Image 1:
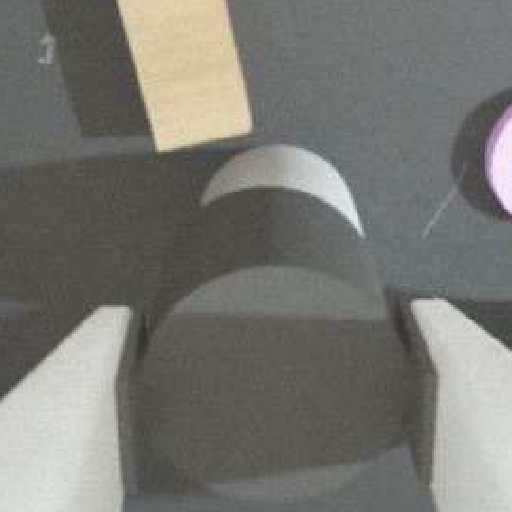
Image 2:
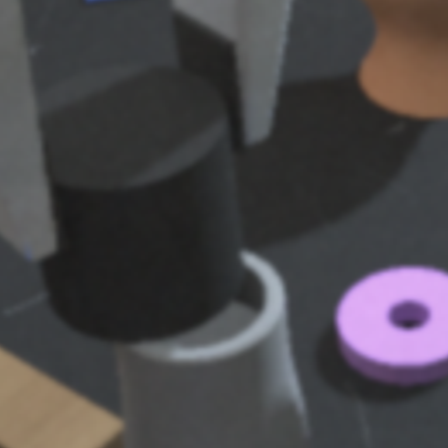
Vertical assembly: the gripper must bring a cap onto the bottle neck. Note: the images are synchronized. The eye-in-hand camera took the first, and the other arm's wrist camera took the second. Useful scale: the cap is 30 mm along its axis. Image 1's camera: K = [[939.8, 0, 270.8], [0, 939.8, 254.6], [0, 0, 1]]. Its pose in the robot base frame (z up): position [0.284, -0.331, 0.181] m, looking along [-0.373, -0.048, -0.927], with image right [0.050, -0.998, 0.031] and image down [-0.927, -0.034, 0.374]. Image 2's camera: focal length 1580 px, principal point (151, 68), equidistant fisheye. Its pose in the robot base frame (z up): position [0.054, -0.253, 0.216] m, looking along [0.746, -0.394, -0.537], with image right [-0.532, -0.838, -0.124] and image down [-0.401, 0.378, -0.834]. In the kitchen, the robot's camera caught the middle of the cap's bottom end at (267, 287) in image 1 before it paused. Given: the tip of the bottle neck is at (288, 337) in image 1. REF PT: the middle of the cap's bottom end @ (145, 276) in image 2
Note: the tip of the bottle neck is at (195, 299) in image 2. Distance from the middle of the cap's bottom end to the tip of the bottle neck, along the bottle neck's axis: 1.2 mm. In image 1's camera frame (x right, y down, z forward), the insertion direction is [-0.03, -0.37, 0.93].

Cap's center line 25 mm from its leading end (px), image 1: (273, 370)
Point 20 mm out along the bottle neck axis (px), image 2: (181, 199)
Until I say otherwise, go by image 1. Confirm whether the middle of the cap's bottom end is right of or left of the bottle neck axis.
Left
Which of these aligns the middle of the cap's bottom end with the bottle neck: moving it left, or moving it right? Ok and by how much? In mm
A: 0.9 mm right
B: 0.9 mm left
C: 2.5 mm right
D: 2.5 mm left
C
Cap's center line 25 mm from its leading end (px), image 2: (123, 150)
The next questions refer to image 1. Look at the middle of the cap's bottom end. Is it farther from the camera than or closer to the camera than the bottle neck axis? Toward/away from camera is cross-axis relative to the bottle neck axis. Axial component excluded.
Closer
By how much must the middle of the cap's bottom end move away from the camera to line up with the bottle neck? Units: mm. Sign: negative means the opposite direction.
+9.2
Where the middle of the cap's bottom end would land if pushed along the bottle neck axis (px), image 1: (267, 284)
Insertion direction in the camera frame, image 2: [0.12, 0.83, 0.54]
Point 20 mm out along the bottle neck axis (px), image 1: (296, 406)
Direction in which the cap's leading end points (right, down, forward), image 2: [0.12, 0.83, 0.54]
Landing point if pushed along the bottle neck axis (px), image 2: (145, 282)
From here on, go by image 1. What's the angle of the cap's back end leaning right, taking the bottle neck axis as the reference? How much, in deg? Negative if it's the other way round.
0
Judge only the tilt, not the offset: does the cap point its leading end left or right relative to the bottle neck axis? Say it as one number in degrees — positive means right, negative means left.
0
